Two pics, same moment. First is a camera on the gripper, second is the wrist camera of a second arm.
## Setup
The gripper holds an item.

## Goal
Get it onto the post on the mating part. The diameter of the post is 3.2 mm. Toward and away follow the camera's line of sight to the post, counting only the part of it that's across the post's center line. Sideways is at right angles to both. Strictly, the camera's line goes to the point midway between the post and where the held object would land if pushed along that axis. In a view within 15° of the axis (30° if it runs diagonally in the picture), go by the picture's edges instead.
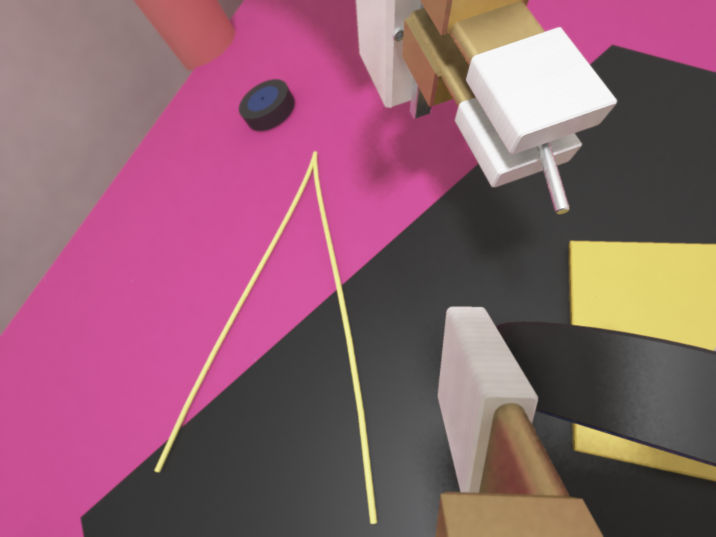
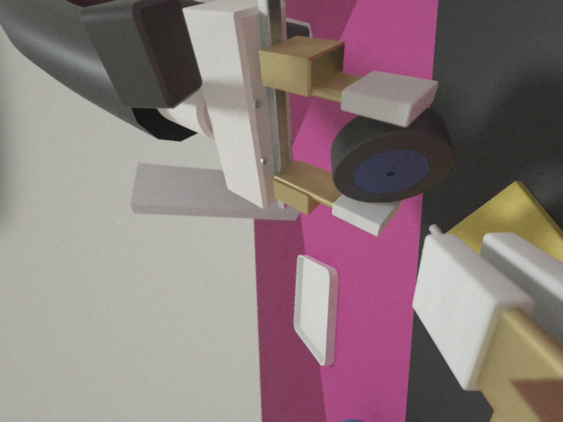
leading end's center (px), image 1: (617,358)
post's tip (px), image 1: (562,211)
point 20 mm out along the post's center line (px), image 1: (585,288)
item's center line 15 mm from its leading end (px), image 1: (608,432)
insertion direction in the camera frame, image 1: [-0.07, -0.94, 0.32]
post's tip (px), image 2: (433,227)
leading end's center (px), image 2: (390,174)
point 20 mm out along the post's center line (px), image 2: (411,193)
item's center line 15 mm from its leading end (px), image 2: (385,148)
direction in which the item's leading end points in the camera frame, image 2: [-0.03, 0.87, -0.50]
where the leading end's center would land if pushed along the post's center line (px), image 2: (423,228)
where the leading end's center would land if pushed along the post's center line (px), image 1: (571,205)
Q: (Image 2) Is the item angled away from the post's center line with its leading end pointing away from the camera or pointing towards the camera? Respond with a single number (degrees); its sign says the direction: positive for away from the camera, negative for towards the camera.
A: 16
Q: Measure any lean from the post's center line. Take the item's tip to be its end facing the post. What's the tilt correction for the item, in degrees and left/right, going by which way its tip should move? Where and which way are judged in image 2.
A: 15° right
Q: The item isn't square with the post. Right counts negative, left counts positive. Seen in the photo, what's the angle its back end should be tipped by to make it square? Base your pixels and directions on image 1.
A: -20°
